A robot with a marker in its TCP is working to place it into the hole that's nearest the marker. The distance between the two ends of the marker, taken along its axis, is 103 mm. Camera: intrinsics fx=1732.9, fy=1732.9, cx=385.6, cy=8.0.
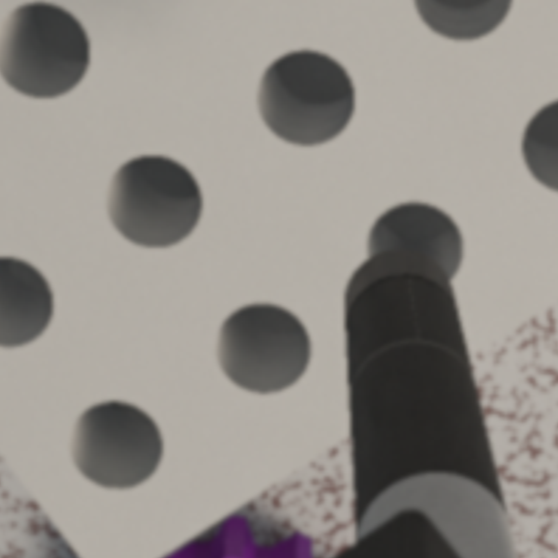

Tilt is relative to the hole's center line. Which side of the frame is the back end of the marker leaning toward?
Right

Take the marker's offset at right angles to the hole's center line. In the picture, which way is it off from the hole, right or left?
left

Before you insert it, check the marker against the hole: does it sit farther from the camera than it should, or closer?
Closer
